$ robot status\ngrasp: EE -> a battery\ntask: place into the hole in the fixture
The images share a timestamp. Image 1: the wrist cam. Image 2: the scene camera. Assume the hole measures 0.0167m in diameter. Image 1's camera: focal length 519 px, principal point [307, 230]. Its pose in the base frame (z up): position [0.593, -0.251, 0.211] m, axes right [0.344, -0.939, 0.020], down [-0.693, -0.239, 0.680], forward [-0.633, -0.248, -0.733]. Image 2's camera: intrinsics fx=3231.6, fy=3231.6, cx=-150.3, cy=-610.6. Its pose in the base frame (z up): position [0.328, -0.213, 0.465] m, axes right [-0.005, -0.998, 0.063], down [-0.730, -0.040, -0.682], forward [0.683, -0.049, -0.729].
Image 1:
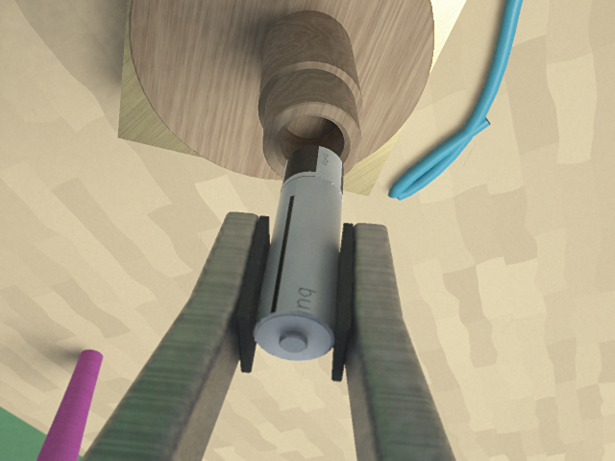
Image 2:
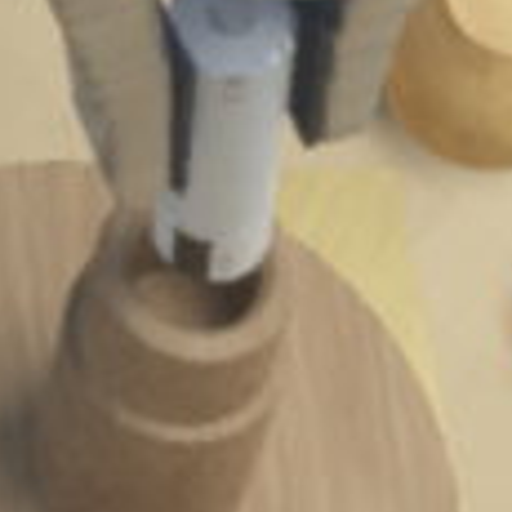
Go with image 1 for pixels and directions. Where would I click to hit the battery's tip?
[314, 169]

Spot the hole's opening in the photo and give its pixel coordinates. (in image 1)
[312, 147]

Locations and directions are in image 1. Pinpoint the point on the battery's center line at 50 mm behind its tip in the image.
[293, 339]

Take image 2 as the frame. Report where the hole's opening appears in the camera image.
[197, 264]

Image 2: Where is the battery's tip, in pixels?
[210, 228]

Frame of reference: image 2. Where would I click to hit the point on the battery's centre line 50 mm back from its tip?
[232, 17]

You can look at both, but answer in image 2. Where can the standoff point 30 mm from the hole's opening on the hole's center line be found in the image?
[233, 141]

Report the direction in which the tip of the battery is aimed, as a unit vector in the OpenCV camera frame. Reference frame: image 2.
[0.04, 0.66, 0.75]

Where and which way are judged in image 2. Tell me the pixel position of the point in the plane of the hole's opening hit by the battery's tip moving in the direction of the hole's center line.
[199, 265]

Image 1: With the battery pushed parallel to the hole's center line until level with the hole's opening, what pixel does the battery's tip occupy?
[313, 148]

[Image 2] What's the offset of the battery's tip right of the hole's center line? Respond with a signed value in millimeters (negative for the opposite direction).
0

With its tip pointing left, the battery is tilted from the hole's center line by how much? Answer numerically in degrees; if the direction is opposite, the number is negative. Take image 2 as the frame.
-5

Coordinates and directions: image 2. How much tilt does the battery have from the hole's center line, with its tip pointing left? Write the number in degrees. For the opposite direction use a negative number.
-5

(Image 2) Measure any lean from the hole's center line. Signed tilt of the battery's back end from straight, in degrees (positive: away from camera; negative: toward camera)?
-3°
